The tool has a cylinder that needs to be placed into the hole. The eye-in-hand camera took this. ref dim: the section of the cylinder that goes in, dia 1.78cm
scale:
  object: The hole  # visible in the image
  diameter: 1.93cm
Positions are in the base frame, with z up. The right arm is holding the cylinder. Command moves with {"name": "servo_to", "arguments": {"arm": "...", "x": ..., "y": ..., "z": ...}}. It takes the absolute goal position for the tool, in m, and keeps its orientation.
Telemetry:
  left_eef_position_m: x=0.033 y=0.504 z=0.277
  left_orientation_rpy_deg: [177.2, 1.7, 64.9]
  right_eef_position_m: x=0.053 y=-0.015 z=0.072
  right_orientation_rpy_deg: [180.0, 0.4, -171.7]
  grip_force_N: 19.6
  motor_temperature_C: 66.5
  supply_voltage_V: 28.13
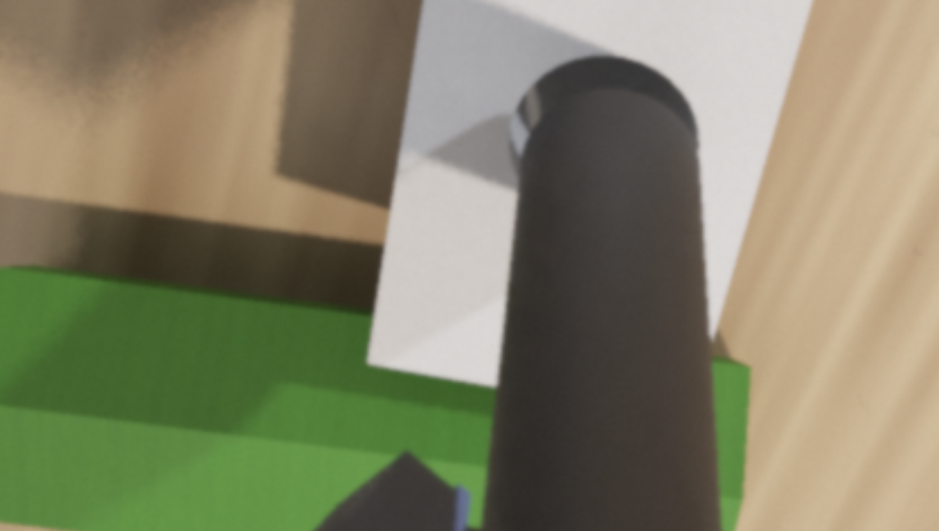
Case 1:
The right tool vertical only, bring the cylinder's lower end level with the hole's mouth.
{"name": "servo_to", "arguments": {"arm": "right", "x": 0.053, "y": -0.015, "z": 0.065}}
